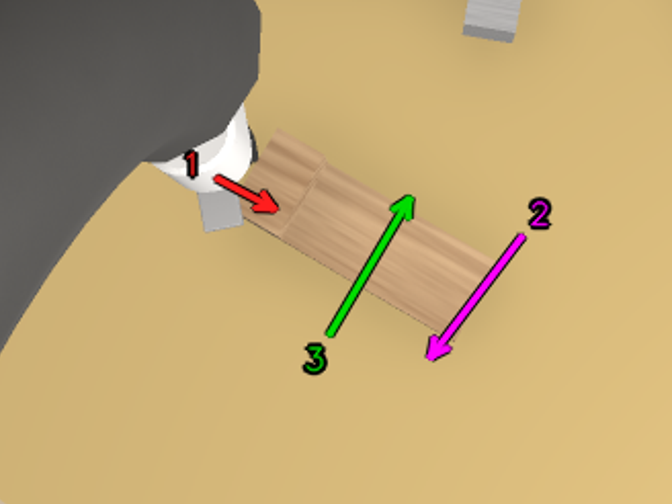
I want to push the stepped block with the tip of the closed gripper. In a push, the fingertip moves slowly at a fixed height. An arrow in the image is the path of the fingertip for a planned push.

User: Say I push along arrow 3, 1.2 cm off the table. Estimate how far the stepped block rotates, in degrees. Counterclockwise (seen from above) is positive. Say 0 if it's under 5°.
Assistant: 52
